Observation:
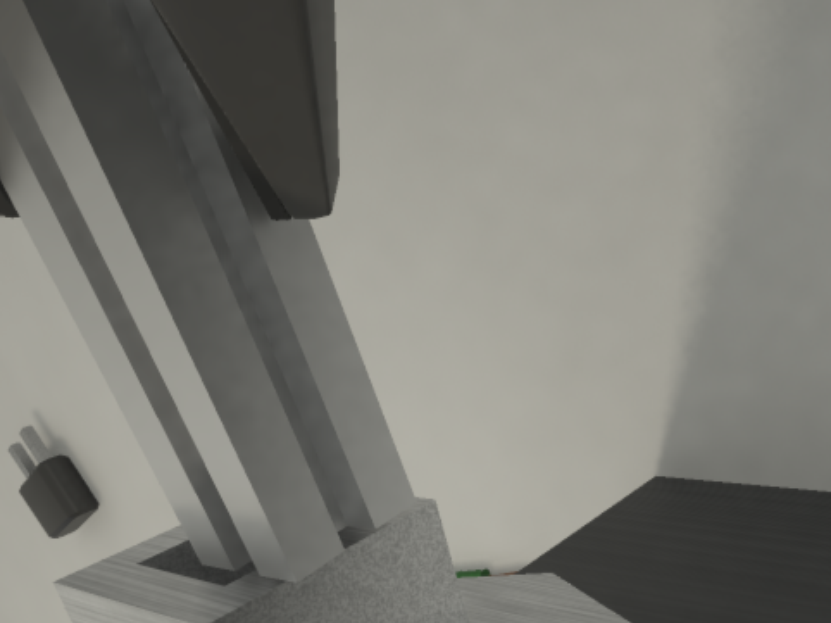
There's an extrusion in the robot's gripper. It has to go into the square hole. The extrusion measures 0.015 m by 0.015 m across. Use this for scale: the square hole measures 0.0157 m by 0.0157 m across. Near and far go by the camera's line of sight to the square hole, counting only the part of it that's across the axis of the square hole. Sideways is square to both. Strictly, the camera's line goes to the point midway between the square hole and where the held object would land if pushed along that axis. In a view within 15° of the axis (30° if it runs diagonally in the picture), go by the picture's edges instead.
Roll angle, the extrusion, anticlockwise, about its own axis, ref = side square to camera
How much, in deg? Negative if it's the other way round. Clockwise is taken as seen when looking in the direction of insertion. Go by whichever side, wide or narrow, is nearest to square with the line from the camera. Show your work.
Across its tip, its midline runs from (247, 573) to (367, 496)
Square to the camera, that would run from (232, 563) to (384, 503)
So it's rolled about 30° anticlockwise
Answer: 30
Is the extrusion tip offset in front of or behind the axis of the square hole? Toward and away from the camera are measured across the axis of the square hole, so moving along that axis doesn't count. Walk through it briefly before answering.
Tip at (310, 532), square hole at (249, 539)
Gap along the axis ≈ 0.9 mm
Pushed straight in, it lands at (313, 540)
Its miss has a component of 20.0 px toward the viewer
Scale that way ≈ 3.27 px/mm
Offset = 20.0 / 3.27 = 6.1 mm
Answer: in front
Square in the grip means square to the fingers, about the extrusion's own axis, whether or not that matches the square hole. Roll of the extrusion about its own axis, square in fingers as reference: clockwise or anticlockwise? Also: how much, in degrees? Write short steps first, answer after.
Across its tip, its midline runs from (247, 573) to (367, 496)
Square in the fingers, that would run from (281, 571) to (335, 498)
So it's rolled about 31° clockwise
Answer: clockwise, 31°
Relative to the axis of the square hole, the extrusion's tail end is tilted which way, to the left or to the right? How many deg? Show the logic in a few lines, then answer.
Tip at (310, 532)
30 mm back along its center line: (171, 222)
If it were straight, that would be at (202, 215)
The difference has a component of 32.9 px to the left
At about 12.93 px/mm, that's 32.9 / 12.93 = 2.5 mm
Its tail end leans asin(2.5 / 30) = 5° that way, so its tip points to the right
Answer: left, 5°
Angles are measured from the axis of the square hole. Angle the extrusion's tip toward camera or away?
toward
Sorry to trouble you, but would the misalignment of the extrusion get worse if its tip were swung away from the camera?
Yes
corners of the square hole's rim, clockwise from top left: (136, 564), (269, 502), (359, 515), (224, 586)
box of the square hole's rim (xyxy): [136, 502, 359, 586]
